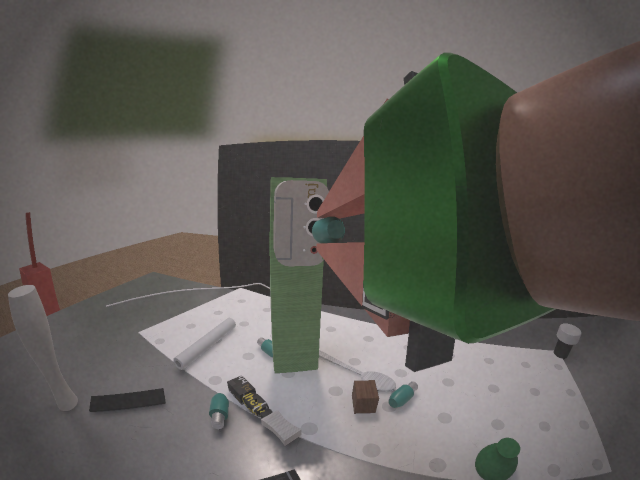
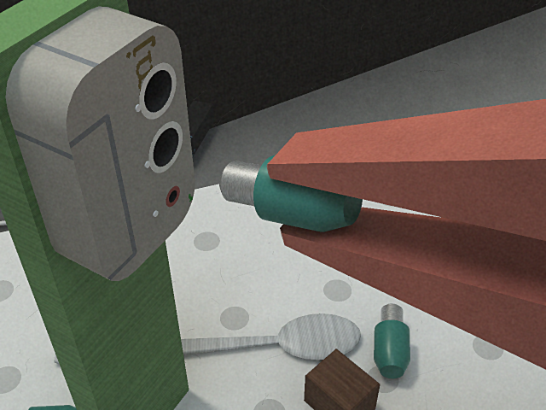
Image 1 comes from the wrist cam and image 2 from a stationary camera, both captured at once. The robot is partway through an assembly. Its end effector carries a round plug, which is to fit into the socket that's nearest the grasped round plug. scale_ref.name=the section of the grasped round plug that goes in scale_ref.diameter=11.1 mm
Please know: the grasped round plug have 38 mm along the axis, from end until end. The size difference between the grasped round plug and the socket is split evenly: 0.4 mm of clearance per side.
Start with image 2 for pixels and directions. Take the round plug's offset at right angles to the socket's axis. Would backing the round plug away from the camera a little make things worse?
No
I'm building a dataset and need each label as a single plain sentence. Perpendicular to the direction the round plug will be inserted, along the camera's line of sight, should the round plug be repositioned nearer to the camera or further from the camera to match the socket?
It should be repositioned further from the camera.
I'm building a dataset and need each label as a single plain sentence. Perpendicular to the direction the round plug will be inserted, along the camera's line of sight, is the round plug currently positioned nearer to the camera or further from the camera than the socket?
It is positioned nearer to the camera.
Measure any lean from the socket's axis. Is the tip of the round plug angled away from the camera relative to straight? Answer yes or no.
yes
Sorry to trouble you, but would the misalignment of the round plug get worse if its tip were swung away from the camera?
Yes
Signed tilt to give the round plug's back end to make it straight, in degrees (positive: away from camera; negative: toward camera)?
+8°
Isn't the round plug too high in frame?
No
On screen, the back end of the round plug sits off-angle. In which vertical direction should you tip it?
Down
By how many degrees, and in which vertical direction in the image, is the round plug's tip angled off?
10° down
